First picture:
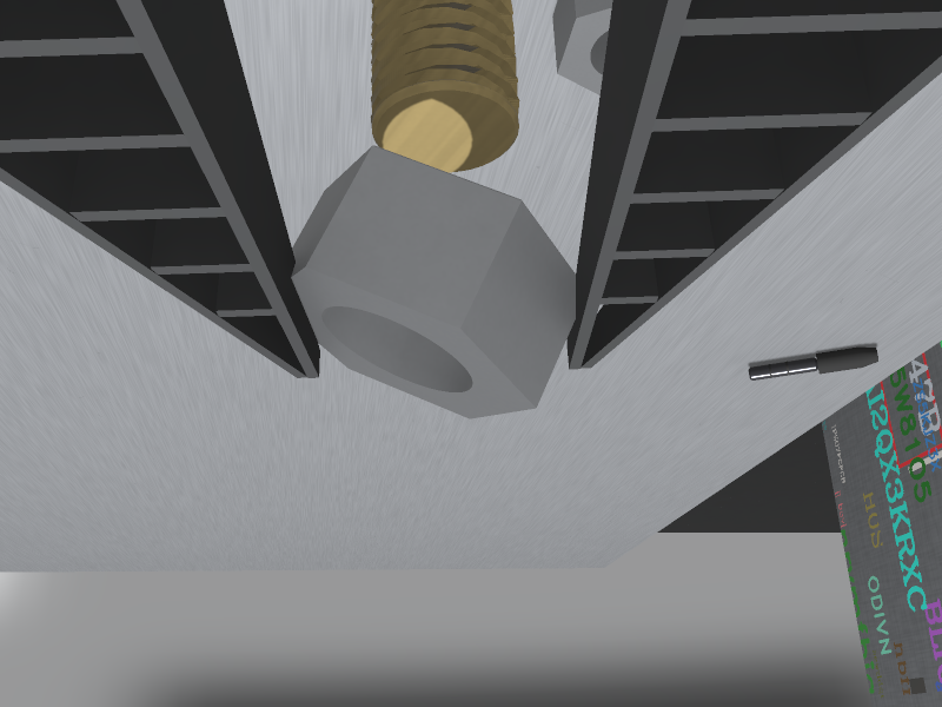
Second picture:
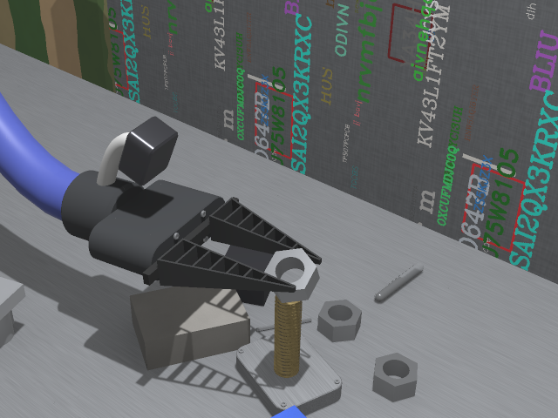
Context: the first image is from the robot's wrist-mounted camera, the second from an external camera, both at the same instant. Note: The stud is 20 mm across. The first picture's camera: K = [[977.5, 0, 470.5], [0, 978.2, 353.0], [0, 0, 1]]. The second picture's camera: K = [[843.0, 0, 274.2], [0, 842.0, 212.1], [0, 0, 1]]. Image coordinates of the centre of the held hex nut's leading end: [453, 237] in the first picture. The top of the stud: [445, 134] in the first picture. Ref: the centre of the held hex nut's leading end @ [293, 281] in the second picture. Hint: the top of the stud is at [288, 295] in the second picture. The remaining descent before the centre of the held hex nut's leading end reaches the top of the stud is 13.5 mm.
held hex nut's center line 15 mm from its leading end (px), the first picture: [403, 337]
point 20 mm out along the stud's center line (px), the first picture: [449, 271]
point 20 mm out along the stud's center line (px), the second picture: [289, 272]
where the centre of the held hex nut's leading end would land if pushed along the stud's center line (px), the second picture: [293, 296]
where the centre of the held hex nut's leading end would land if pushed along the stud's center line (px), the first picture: [450, 149]
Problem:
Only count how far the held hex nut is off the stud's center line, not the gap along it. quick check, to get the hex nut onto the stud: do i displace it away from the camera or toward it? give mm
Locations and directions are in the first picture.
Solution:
toward the camera, 3 mm
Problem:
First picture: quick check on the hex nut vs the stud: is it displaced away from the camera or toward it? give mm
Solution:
away from the camera, 3 mm
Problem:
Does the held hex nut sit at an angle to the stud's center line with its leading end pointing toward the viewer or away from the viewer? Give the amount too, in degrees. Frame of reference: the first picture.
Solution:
toward, 2°
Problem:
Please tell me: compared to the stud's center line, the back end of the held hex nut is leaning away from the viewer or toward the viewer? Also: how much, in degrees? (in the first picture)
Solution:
away, 2°
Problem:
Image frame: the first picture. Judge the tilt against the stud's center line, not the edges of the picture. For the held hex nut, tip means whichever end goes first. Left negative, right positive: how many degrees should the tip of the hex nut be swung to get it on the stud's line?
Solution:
-26°
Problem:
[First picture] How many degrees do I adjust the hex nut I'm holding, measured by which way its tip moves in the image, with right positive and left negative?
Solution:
-26°
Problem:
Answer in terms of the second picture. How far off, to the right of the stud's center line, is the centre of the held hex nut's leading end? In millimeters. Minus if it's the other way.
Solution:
3
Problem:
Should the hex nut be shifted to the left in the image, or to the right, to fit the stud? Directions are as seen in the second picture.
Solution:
It should be shifted to the left.
